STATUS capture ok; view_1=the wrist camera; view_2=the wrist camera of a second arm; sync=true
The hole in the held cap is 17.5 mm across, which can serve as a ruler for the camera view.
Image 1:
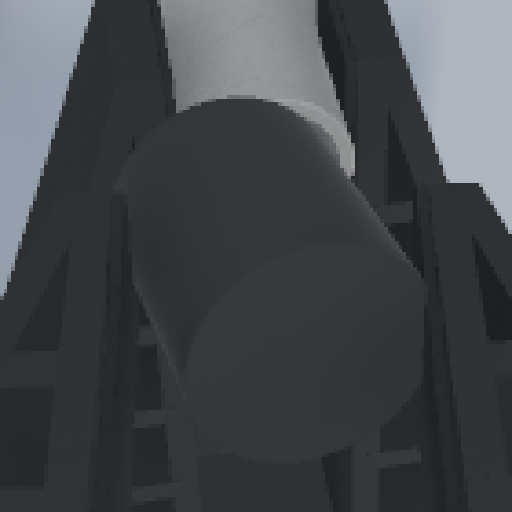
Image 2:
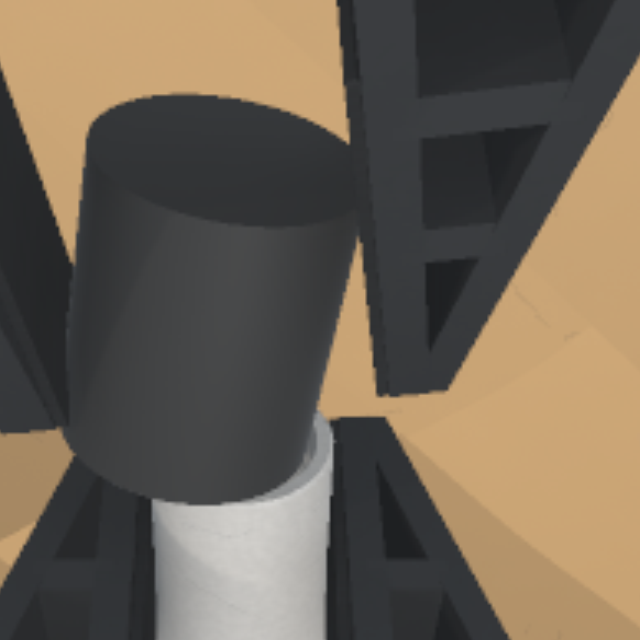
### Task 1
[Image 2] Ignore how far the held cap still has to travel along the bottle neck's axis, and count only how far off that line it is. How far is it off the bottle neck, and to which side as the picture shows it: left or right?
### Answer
4.8 mm to the left
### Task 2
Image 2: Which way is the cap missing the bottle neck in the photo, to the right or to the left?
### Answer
It's missing it to the left.
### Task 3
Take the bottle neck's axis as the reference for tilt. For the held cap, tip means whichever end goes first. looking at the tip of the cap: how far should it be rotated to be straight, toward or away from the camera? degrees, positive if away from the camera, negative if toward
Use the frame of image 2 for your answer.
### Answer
+6°
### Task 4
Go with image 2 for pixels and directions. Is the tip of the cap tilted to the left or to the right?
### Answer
The tip is tilted to the left.
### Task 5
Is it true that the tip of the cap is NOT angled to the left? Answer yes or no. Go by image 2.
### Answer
no
